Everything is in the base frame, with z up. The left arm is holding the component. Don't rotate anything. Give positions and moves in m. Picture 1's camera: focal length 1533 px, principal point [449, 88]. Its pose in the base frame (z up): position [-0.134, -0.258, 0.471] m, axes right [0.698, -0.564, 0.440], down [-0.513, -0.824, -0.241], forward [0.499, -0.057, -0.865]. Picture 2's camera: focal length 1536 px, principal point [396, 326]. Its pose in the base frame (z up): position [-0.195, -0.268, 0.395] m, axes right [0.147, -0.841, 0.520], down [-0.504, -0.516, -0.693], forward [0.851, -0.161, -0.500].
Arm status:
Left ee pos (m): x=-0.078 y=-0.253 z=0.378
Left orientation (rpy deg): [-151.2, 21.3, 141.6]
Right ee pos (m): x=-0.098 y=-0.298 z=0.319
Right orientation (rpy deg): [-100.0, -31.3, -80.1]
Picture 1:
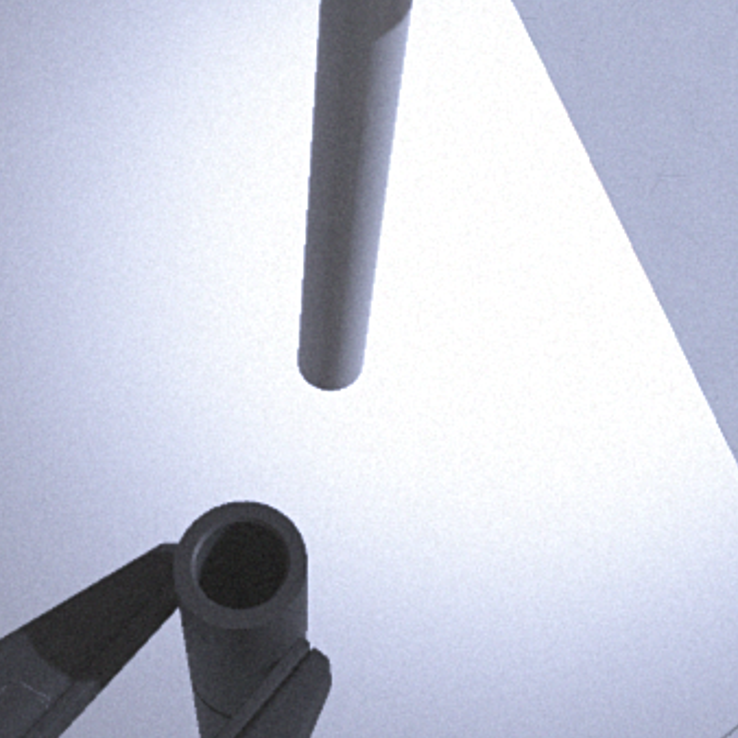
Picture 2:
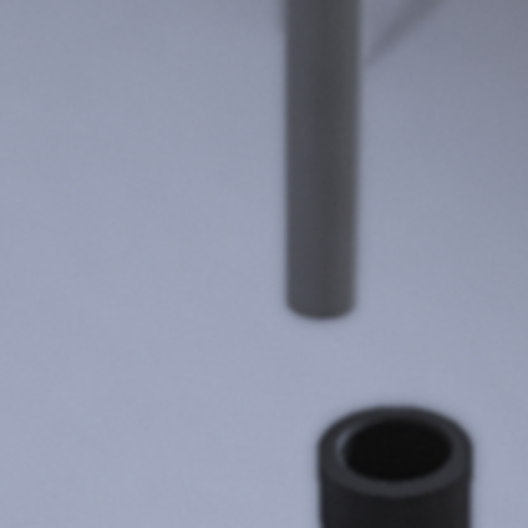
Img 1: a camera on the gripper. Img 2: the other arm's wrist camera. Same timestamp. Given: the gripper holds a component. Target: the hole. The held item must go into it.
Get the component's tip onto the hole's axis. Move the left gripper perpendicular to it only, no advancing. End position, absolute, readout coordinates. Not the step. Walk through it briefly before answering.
Now at x=-0.078 y=-0.253 z=0.378
Move by x=-0.020 y=-0.008 z=0.005
x: -0.078 - 0.020 = -0.098
y: -0.253 - 0.008 = -0.261
z: 0.378 + 0.005 = 0.383
Final answer: x=-0.098 y=-0.261 z=0.383

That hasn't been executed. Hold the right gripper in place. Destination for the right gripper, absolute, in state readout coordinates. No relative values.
x=-0.098 y=-0.298 z=0.319
